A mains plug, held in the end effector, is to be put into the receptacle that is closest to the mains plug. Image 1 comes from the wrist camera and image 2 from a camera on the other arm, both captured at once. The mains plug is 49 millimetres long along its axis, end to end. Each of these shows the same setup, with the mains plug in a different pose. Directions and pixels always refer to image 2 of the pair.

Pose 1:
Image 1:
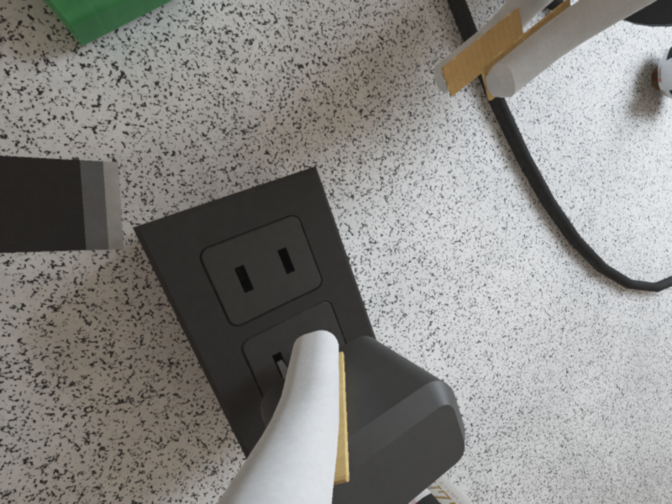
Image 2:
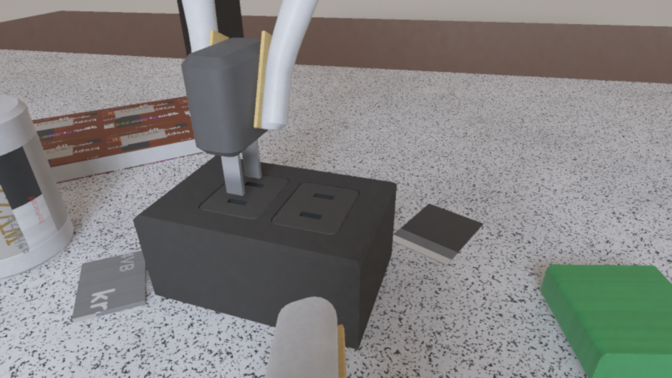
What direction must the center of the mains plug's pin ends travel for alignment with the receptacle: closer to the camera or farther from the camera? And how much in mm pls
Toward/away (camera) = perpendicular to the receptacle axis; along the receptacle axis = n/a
0.4 mm closer

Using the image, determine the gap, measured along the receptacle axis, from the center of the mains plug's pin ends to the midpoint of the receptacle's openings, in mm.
3.0

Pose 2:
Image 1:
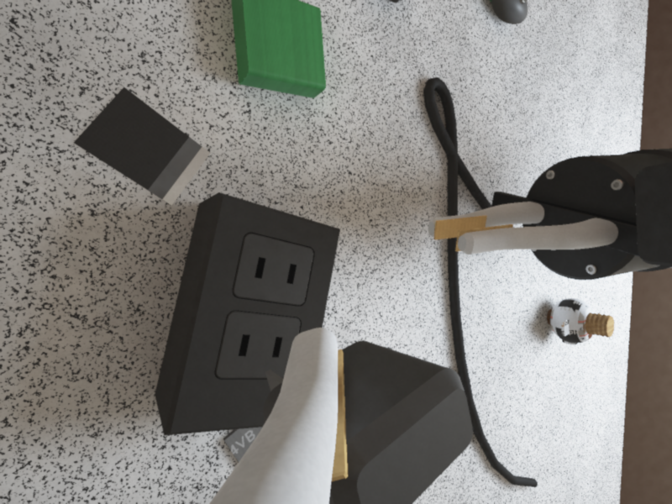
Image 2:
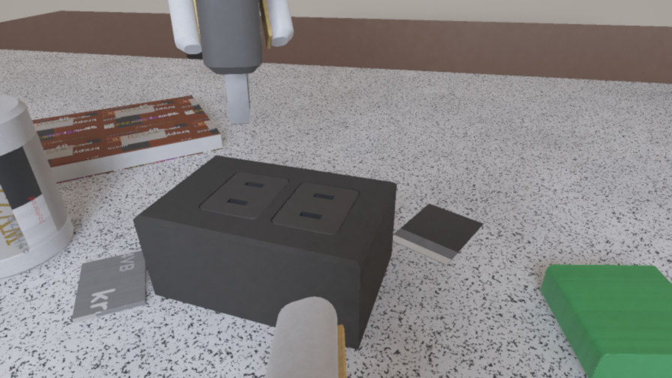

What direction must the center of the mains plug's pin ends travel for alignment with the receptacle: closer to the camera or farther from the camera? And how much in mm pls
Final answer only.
1.6 mm closer

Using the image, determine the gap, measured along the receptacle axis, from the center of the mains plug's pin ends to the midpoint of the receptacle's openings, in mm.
28.6
